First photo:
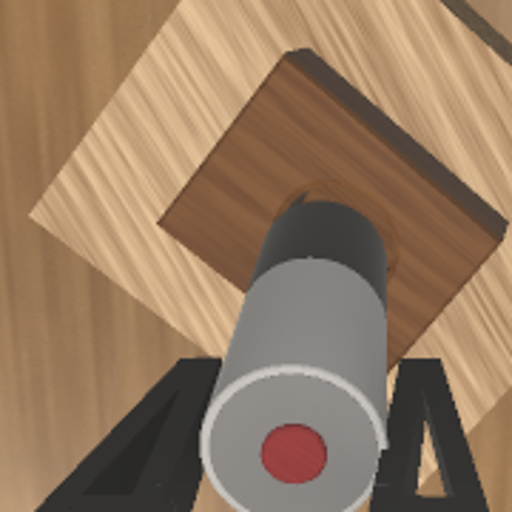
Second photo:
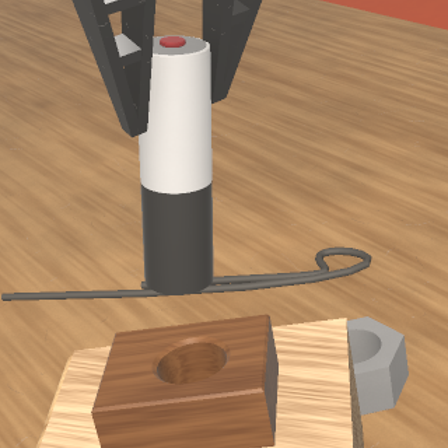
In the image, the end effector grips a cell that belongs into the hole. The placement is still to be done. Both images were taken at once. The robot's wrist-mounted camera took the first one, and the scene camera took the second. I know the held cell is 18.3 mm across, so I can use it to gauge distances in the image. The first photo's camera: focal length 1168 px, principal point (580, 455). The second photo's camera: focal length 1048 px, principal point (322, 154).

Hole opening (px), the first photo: (335, 244)
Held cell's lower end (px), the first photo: (324, 260)
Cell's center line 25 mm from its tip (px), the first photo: (315, 316)
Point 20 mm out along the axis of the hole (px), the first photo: (310, 271)
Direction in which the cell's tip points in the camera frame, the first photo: [-0.15, -0.44, 0.89]
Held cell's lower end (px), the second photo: (179, 279)
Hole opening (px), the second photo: (191, 359)
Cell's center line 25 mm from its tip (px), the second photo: (176, 194)
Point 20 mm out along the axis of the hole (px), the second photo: (177, 297)
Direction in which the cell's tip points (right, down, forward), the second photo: [-0.03, 0.93, 0.37]
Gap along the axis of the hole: 23 mm
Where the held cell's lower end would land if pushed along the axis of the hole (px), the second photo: (195, 351)
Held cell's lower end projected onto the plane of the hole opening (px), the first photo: (352, 230)
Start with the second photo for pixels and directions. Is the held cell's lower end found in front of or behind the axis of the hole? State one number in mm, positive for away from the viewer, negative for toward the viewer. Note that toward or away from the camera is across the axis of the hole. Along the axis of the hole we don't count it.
3
